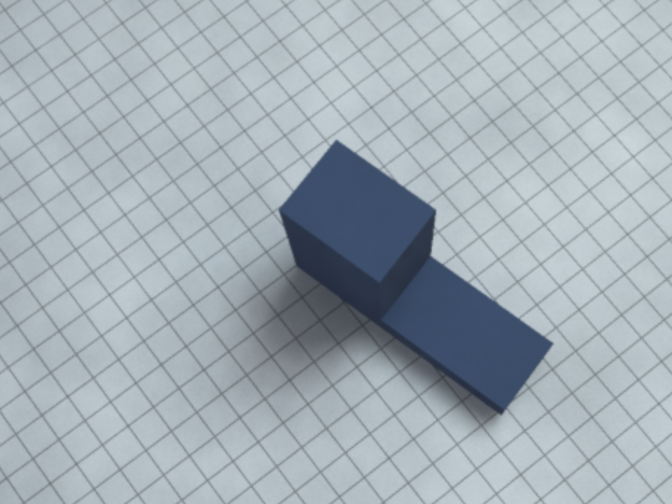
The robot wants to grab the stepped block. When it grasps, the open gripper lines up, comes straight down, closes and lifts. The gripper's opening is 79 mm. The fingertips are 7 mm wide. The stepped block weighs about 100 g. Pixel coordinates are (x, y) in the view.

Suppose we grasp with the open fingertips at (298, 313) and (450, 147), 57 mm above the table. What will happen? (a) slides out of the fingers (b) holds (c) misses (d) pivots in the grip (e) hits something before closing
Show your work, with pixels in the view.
Way in: clear.
The fingers overlap it by 7 mm from their tips.
Width at the pads: 31 mm
Once gripped, the pads press on it head-on.
Weight: about 100 g
Center of mass: (384, 261), 4 mm horizontally from the middle of where it's gripped
The pads can hold that.
Answer: b
